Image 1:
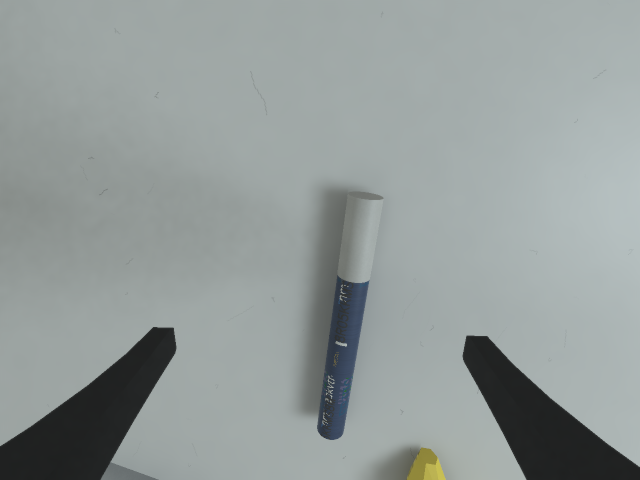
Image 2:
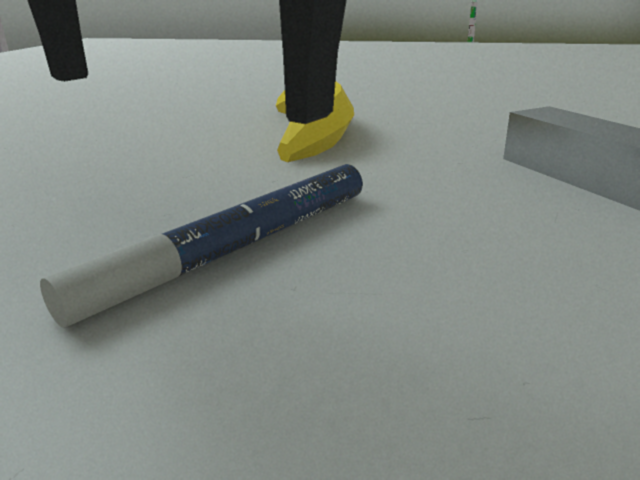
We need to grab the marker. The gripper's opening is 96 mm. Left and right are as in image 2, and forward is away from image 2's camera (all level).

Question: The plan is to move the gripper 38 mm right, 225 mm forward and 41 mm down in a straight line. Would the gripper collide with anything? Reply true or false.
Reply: false
